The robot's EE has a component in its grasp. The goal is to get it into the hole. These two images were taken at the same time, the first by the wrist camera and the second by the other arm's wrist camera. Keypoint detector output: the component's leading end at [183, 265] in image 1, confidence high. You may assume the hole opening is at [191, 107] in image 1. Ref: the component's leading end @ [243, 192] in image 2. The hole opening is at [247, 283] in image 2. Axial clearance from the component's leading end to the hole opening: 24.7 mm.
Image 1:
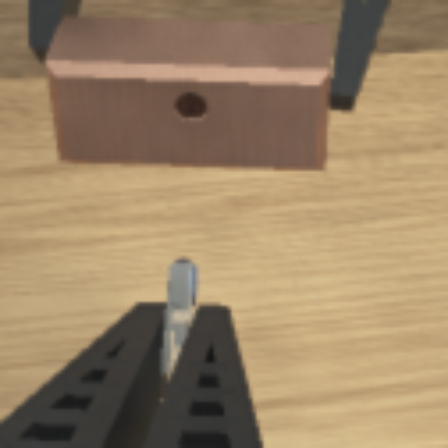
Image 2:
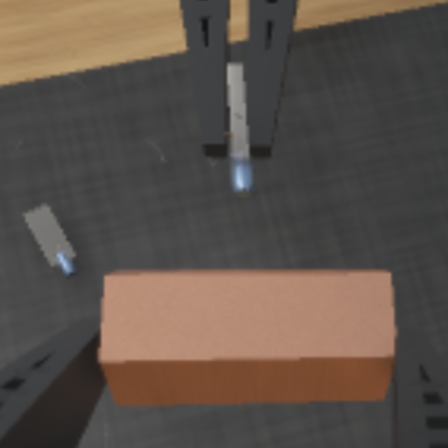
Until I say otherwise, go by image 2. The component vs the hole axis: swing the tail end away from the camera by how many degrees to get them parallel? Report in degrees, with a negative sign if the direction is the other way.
0

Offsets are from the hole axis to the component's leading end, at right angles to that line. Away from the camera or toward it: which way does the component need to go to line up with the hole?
toward

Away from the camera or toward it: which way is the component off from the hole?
away

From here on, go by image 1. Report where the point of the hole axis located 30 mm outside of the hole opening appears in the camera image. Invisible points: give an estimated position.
[169, 225]

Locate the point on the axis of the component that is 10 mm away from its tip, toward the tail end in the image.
[180, 311]

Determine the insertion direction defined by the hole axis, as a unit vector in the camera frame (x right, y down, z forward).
[0.03, -0.67, 0.74]

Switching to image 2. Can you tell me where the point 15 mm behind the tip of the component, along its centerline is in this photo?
[238, 125]

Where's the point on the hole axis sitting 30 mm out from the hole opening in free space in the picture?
[246, 131]

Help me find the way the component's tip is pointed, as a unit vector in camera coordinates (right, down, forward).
[0.12, 0.90, -0.42]

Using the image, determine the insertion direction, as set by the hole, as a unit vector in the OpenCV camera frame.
[0.06, 0.90, -0.43]

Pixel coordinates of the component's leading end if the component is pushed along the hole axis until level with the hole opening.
[243, 314]

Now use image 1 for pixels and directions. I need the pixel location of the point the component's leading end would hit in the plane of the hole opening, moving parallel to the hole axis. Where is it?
[199, 168]

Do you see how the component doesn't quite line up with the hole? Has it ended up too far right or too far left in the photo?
It's ended up too far right.

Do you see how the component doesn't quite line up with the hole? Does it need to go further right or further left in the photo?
It needs to go further left.

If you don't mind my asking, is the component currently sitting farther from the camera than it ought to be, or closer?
farther

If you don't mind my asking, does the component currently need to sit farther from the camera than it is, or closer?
closer
